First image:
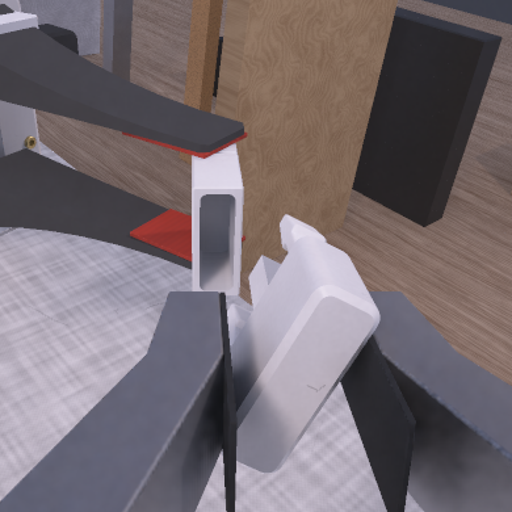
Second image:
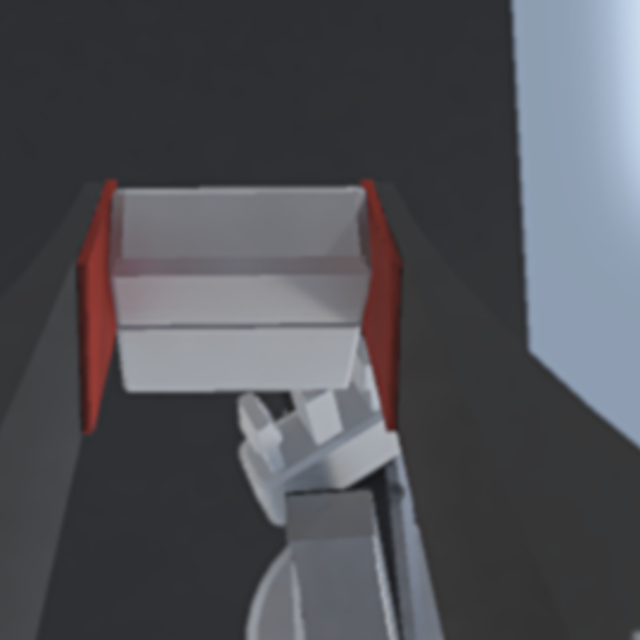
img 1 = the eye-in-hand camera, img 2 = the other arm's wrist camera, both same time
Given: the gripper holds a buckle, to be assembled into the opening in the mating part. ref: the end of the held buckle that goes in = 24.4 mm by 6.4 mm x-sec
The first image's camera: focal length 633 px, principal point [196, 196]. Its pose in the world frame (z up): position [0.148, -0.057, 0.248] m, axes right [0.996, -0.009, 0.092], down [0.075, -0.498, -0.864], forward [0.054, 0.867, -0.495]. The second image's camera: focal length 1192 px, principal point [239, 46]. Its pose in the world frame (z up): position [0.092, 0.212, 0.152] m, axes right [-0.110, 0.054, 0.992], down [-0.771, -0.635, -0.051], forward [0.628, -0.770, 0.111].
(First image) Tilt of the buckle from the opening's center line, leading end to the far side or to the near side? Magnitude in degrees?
11° to the far side

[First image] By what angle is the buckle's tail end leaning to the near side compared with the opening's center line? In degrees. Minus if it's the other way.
11

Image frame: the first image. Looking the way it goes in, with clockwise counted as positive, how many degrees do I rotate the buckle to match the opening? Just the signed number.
-27

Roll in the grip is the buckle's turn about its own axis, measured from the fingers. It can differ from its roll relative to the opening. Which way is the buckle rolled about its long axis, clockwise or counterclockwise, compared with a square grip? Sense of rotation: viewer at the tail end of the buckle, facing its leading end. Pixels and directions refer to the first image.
Clockwise

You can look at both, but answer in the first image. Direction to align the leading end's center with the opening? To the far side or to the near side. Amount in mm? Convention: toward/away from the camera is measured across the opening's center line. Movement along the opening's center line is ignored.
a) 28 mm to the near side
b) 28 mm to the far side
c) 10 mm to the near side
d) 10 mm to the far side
d

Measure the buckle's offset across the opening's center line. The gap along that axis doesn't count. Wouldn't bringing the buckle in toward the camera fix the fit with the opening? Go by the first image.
No

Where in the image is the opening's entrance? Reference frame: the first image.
[217, 244]

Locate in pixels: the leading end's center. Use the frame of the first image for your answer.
[270, 272]

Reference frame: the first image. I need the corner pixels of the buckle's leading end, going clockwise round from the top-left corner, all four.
[285, 213], [317, 229], [256, 327], [226, 313]

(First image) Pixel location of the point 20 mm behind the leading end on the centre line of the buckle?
[282, 326]

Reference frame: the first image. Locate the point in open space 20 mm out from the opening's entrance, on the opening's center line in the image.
[221, 297]

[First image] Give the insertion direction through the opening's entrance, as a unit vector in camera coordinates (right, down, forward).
[-0.01, -0.47, 0.89]

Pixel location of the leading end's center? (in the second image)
[307, 379]

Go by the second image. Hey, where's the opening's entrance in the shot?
[236, 351]

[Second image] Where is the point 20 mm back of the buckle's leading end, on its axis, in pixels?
[322, 430]

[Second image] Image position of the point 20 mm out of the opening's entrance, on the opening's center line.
[234, 410]

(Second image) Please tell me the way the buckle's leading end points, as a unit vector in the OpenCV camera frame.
[-0.17, -0.65, -0.75]

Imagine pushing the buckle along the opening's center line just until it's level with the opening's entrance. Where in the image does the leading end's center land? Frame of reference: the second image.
[320, 293]

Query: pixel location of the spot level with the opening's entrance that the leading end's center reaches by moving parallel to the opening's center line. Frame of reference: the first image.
[255, 198]

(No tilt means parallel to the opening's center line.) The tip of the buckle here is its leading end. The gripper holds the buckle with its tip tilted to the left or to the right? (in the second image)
The tip is tilted to the left.

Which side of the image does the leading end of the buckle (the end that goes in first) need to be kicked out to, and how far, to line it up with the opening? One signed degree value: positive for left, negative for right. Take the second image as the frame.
-11°

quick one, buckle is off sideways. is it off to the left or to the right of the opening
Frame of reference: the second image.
to the right

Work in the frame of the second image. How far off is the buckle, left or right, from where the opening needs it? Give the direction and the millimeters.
11 mm right
